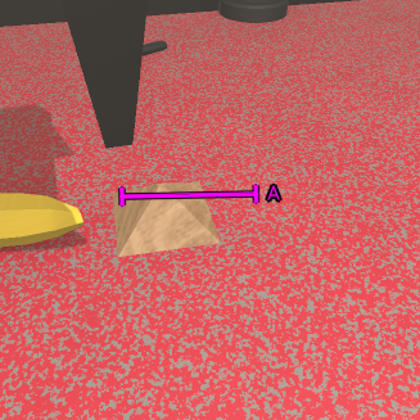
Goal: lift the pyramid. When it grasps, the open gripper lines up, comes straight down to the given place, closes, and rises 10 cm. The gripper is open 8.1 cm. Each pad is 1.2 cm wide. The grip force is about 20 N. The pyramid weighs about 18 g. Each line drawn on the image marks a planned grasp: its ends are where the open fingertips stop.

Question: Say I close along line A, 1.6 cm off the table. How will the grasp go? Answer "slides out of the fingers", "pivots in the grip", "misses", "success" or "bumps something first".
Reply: slides out of the fingers
